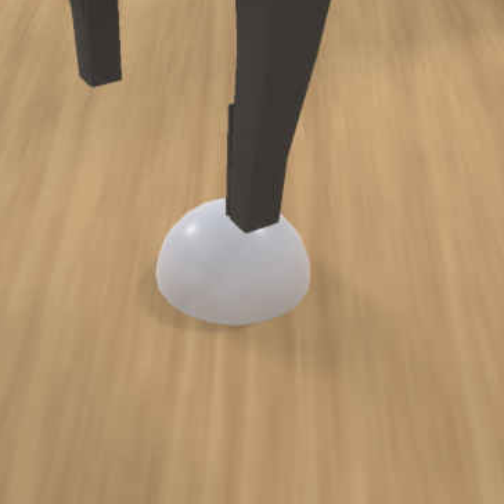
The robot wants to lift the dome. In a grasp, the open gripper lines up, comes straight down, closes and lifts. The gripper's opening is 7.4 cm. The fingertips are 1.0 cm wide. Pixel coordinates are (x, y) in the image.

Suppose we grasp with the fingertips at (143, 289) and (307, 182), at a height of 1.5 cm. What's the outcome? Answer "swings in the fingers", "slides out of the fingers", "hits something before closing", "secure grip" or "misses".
slides out of the fingers
